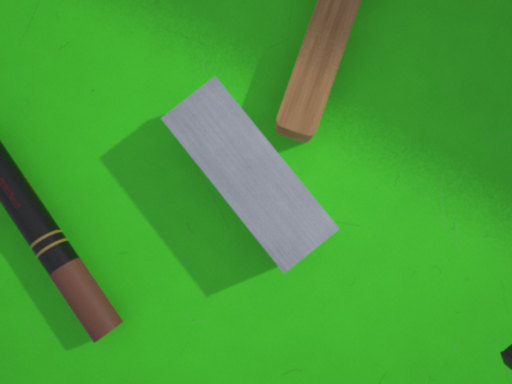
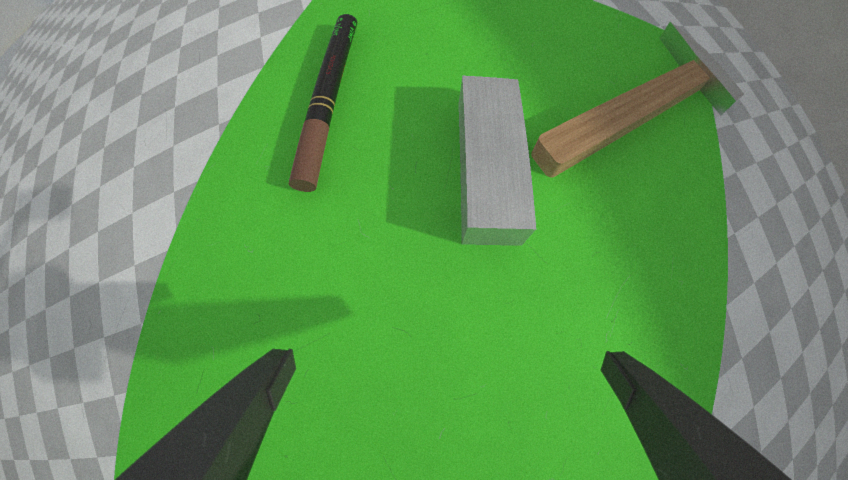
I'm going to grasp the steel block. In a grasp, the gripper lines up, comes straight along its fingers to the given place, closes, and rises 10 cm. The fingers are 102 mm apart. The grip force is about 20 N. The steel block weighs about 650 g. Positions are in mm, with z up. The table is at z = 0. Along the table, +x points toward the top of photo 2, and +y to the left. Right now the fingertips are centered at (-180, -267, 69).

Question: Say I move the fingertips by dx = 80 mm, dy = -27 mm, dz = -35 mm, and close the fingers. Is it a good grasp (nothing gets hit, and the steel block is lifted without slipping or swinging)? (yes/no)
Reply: no

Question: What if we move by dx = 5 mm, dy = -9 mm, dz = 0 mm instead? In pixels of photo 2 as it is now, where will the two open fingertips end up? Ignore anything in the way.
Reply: (322, 345) and (624, 343)

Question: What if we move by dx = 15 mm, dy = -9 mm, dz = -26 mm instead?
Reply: (339, 321) and (590, 322)

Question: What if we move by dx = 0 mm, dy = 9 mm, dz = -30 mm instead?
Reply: (299, 356) and (549, 361)

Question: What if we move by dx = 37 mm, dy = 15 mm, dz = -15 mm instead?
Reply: (277, 258) and (541, 264)
